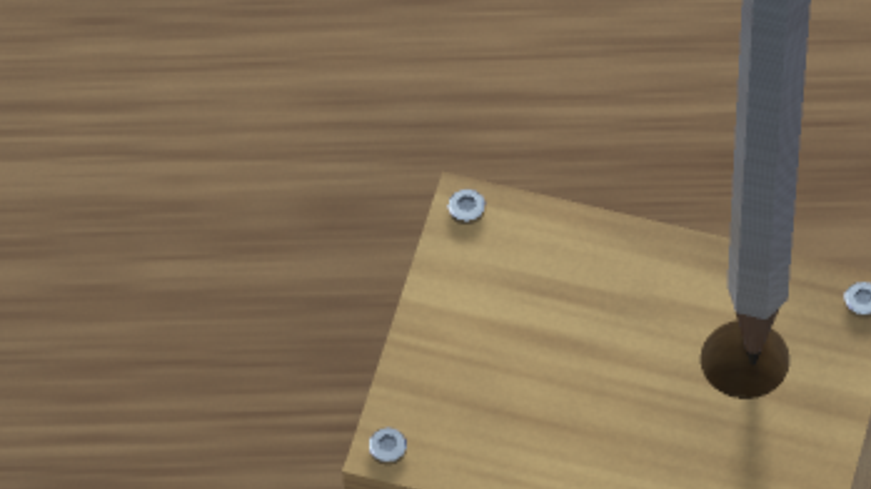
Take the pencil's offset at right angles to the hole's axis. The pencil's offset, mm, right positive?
1.2 mm
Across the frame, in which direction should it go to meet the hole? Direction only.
left
